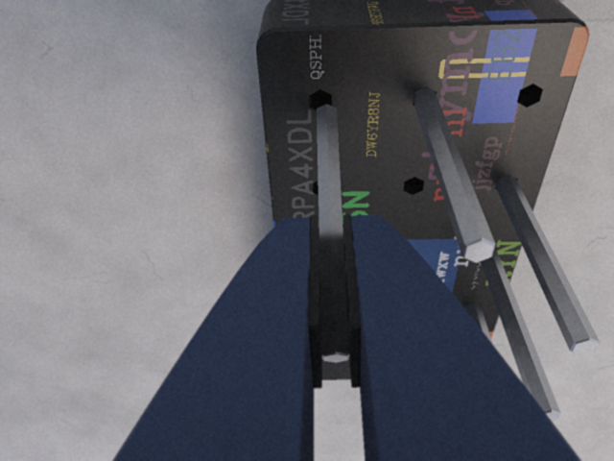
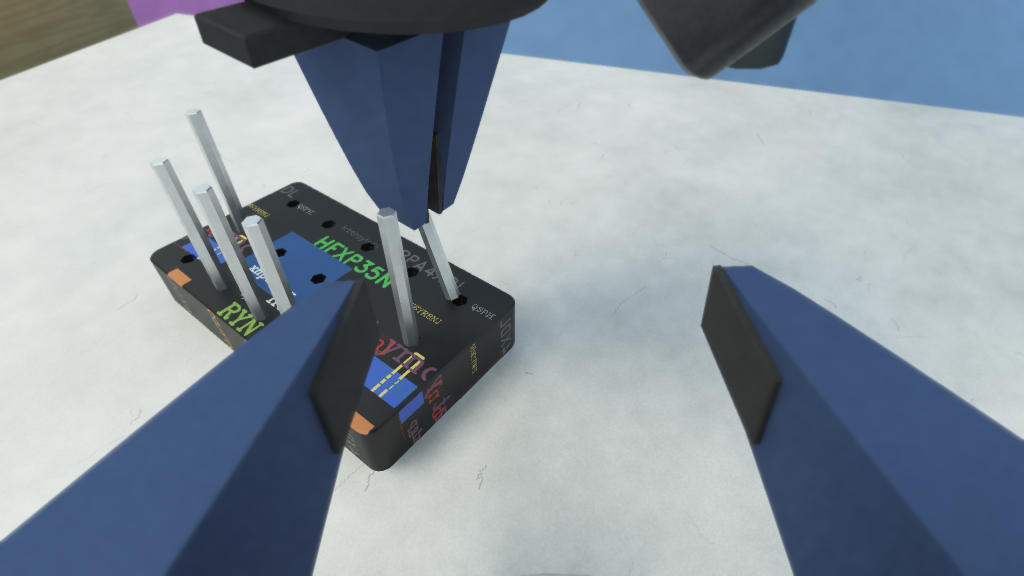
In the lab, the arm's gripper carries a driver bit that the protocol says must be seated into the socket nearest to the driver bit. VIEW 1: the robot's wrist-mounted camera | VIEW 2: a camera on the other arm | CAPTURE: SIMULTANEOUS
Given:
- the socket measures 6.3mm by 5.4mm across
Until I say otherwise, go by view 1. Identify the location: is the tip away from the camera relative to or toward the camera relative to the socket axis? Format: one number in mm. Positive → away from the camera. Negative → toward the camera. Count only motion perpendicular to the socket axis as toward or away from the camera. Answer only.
+1.8

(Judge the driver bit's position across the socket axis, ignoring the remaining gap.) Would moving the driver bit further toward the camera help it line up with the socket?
Yes

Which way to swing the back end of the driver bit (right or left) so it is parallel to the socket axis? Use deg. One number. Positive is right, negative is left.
0

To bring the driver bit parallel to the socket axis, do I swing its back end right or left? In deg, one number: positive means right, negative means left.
0

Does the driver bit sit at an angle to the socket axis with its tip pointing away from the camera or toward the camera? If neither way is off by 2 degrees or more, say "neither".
toward

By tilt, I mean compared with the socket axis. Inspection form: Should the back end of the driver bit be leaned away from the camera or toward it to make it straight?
The back end should be leaned 18° toward the camera.
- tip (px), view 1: [326, 111]
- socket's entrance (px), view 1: [320, 101]
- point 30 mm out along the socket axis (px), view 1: [322, 172]
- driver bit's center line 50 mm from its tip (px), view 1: [333, 306]
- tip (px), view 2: [453, 296]
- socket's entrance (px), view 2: [459, 300]
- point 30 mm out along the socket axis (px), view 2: [453, 236]
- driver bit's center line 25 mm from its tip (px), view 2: [430, 238]
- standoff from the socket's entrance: 1.7 mm
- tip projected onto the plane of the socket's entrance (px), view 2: [453, 300]
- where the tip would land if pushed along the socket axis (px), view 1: [326, 108]
